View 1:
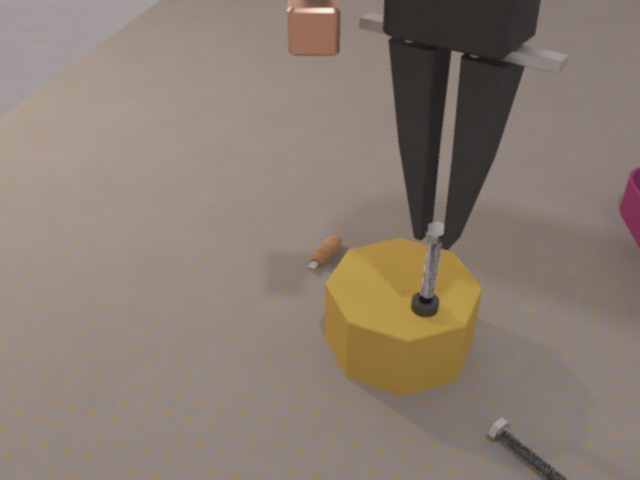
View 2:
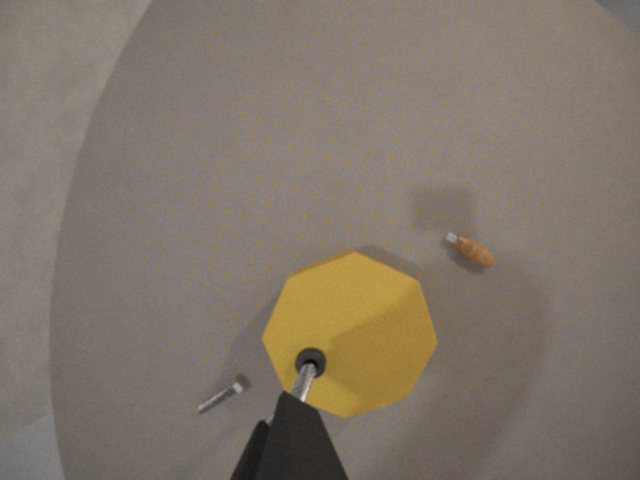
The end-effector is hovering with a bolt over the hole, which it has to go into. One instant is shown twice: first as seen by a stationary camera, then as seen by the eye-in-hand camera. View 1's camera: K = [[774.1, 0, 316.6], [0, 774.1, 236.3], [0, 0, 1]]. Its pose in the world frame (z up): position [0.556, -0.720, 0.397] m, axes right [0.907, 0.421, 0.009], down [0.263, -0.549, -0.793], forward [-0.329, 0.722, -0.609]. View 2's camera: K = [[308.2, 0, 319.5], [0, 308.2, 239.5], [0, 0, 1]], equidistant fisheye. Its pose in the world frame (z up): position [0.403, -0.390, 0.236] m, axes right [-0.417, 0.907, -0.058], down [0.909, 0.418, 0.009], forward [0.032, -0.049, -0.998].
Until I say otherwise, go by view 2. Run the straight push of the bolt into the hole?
No. Tilt the bolt's tail end 5° right, pivoting on its tip. Then push it straight in.
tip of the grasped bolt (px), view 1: [426, 293]
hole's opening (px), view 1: [425, 299]
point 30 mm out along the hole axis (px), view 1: [430, 261]
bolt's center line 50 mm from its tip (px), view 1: [437, 232]
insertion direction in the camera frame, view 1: [-0.01, 0.79, 0.61]
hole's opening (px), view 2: [310, 366]
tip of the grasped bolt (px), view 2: [309, 370]
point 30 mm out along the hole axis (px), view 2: [304, 392]
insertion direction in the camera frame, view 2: [0.06, -0.01, 1.00]
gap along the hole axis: 5 mm
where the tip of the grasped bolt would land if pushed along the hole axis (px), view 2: [309, 366]
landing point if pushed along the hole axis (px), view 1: [426, 299]
